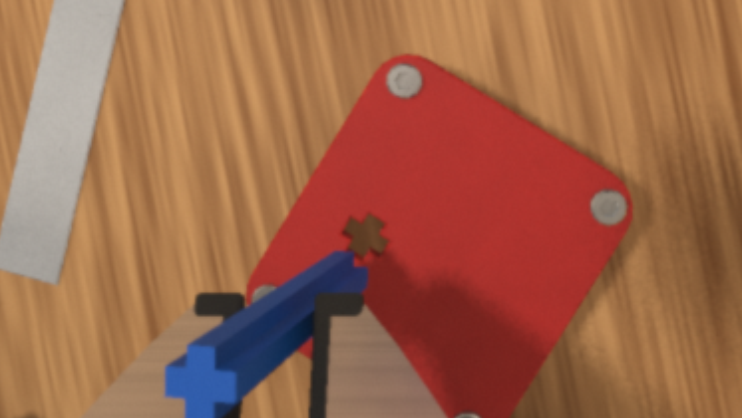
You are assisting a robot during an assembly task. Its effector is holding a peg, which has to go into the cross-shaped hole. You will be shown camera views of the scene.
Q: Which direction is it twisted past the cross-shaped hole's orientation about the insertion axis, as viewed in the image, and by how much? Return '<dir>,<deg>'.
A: counterclockwise,31
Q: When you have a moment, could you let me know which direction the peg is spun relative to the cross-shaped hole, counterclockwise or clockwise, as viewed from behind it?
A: Counterclockwise
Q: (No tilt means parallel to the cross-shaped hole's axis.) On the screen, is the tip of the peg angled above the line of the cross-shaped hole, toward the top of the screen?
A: No
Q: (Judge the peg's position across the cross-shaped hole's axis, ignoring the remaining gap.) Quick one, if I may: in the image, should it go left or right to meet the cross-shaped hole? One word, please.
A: right
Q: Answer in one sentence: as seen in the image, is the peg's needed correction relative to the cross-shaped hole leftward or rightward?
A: Its needed correction is rightward.
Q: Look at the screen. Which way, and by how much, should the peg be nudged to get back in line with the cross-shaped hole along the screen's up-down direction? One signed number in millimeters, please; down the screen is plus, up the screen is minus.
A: -1.2 mm
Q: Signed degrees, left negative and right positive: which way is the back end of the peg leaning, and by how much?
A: -8°
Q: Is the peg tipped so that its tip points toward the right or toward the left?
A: Its tip points toward the right.
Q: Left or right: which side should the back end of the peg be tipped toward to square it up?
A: Right
